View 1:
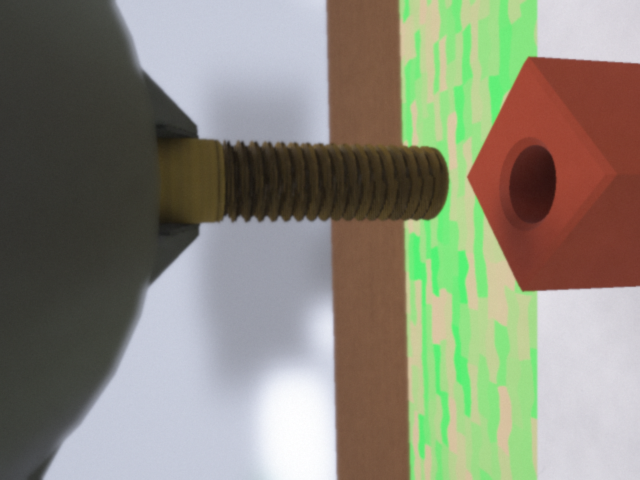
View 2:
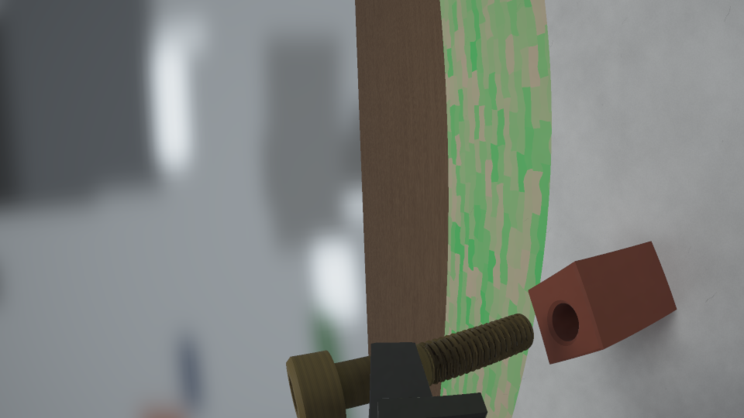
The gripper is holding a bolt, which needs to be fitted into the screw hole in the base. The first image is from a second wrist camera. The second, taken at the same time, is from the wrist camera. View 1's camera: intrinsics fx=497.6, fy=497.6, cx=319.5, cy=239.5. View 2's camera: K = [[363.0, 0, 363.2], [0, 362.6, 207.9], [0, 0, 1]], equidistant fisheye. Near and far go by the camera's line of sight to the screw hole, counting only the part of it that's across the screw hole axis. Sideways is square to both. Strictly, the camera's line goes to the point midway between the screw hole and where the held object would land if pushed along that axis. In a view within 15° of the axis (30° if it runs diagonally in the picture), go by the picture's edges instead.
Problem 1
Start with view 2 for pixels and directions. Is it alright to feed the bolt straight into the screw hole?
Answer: No. Tilt the bolt's tail end 3 degrees up in the image and 4 degrees away from the camera, pivoting on its tip. Shift the bolt 2.6 mm down in the image and 2.5 mm toward the camera. Then guide it straight in.
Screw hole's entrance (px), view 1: (525, 184)
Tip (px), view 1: (430, 183)
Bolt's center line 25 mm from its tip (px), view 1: (342, 182)
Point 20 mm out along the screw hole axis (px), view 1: (456, 184)
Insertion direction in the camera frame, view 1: [0.98, -0.02, 0.21]
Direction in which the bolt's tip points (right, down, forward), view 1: [0.96, -0.02, 0.29]
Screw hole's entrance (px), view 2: (562, 323)
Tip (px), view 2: (521, 331)
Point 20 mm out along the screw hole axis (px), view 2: (534, 332)
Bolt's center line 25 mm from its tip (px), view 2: (482, 346)
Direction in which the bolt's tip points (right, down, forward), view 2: [0.94, -0.10, 0.32]
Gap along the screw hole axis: 25.7 mm
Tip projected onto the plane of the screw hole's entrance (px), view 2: (558, 319)
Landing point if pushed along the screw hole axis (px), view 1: (517, 184)
